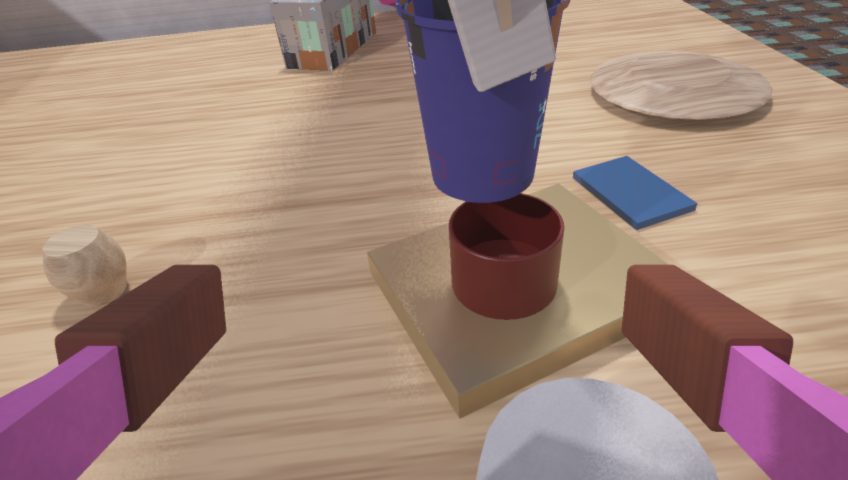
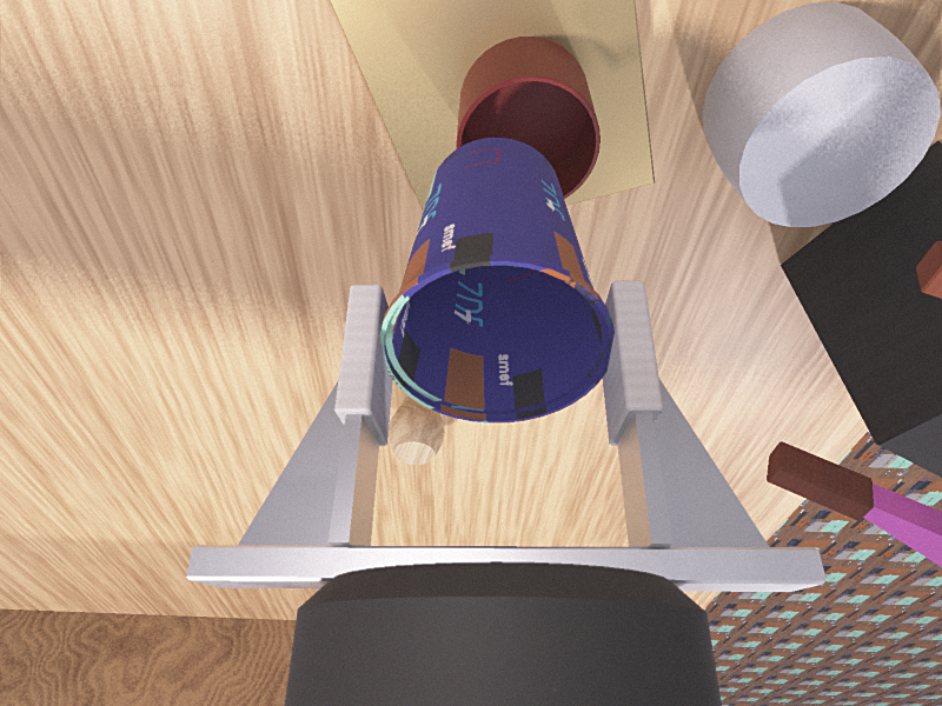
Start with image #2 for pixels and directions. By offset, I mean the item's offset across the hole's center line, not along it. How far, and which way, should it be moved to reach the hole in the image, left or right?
10 mm right
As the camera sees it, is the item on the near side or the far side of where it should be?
the far side
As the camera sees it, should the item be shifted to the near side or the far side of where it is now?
the near side
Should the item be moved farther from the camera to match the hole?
No
